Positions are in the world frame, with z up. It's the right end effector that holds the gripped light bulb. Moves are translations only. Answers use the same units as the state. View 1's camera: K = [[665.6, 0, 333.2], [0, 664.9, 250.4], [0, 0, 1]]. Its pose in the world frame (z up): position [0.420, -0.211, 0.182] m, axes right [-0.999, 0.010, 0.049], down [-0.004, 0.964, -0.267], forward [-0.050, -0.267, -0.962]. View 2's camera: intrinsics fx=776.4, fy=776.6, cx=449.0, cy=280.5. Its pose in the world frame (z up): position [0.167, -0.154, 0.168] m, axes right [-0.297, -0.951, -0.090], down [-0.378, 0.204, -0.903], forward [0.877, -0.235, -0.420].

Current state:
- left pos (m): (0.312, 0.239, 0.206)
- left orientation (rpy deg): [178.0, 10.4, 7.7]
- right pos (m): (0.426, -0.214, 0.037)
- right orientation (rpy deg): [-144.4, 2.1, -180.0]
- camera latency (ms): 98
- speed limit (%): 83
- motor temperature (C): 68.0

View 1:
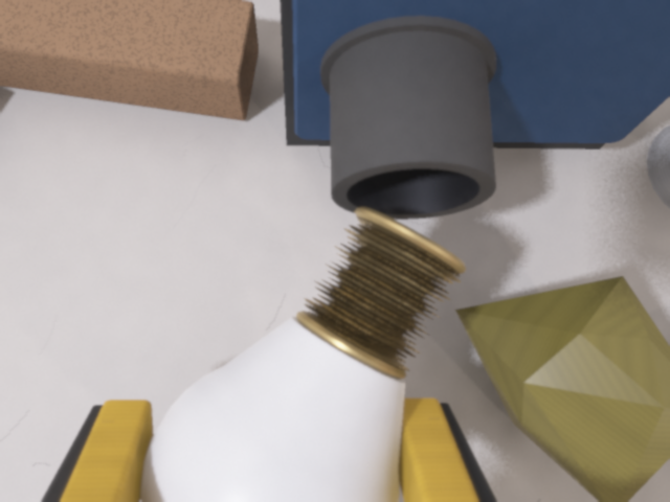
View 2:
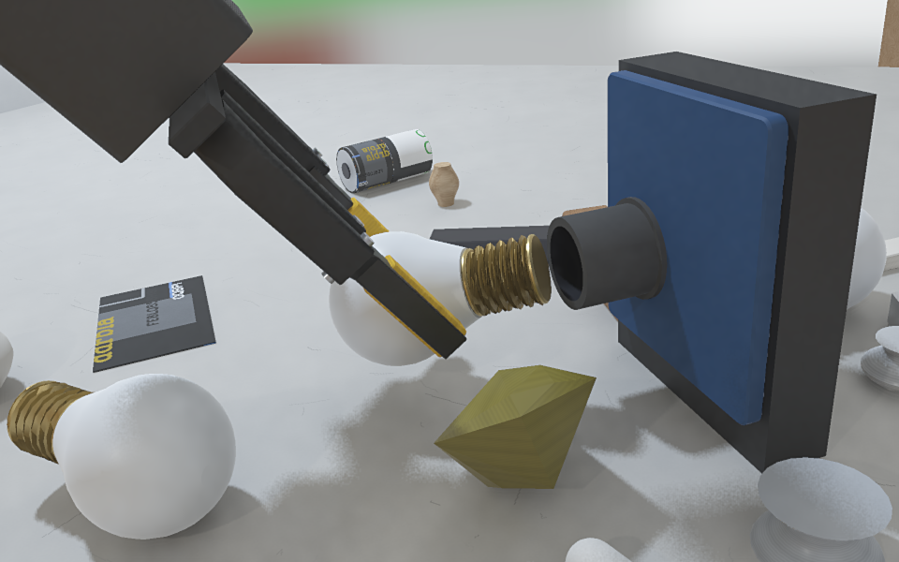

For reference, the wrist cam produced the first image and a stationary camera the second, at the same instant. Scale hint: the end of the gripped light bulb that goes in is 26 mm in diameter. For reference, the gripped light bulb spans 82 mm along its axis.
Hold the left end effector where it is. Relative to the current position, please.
(0.000, 0.000, 0.000)
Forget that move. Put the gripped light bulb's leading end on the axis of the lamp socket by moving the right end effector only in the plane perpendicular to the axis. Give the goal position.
(0.426, -0.214, 0.037)
